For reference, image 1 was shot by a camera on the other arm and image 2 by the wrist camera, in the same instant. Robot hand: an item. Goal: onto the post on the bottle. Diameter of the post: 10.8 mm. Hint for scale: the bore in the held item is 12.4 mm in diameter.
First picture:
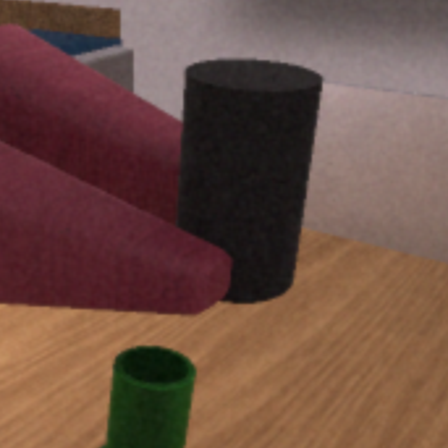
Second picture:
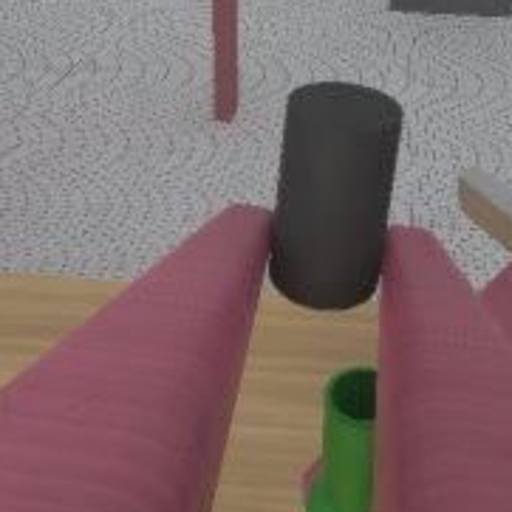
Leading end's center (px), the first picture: [232, 274]
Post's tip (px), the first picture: [155, 365]
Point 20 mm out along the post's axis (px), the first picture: [173, 219]
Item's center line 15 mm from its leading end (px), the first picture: [244, 159]
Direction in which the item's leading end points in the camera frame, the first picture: [-0.03, 0.89, 0.46]
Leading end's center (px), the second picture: [323, 275]
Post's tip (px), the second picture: [364, 394]
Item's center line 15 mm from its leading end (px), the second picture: [336, 175]
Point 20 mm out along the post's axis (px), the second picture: [368, 257]
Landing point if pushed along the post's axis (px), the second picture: [322, 358]
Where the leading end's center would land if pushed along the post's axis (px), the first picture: [218, 364]
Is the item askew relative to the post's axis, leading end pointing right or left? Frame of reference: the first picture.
Right
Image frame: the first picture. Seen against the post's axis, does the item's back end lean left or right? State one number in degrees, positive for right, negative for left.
-3
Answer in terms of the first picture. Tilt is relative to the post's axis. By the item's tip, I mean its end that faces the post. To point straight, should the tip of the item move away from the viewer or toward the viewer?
toward
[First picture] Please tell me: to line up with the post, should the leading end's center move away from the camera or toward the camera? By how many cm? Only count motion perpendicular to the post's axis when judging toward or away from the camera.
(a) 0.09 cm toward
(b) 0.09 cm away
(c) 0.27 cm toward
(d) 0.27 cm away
c
